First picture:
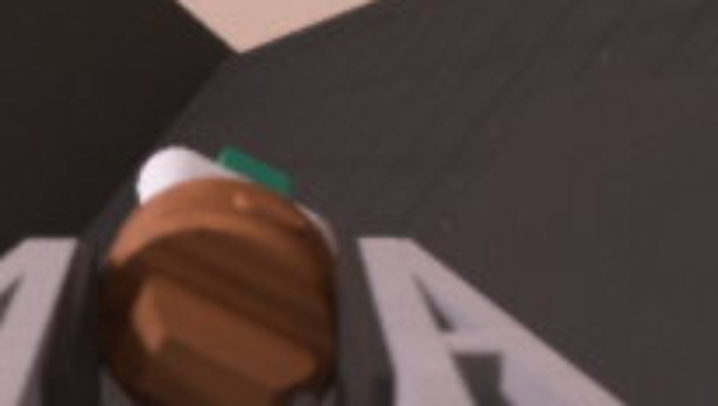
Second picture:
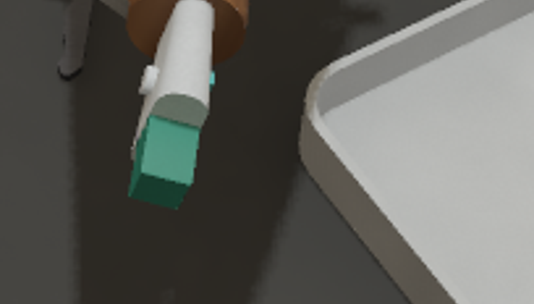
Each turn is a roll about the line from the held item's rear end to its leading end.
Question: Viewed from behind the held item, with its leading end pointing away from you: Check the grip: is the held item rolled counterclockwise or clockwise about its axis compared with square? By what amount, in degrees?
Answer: clockwise, 27.0°
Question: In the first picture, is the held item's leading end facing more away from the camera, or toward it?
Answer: away
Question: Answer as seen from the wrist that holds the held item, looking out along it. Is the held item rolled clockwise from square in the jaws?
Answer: yes
